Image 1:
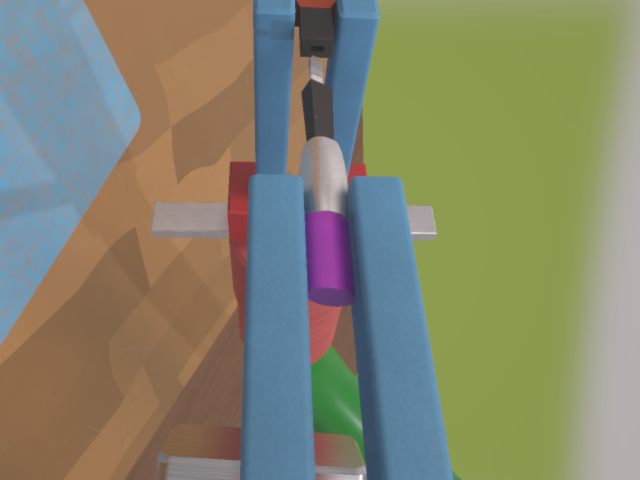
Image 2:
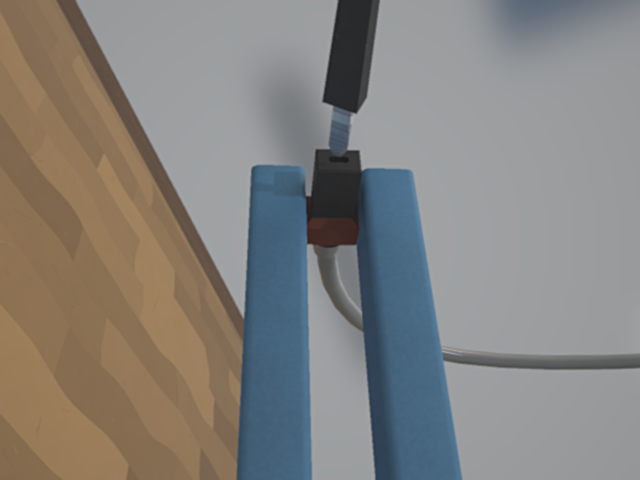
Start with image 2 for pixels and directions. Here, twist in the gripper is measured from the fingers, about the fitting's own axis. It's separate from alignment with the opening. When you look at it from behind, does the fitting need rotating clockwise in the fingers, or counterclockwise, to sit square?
counterclockwise
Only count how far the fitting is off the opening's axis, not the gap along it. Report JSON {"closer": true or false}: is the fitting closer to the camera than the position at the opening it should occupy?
{"closer": true}
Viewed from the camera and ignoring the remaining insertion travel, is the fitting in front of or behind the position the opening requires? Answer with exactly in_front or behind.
in_front
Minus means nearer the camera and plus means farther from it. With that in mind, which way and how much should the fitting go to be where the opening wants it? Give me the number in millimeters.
+1.2 mm
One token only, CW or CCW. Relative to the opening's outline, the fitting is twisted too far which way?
CW
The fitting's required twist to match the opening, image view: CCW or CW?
CCW
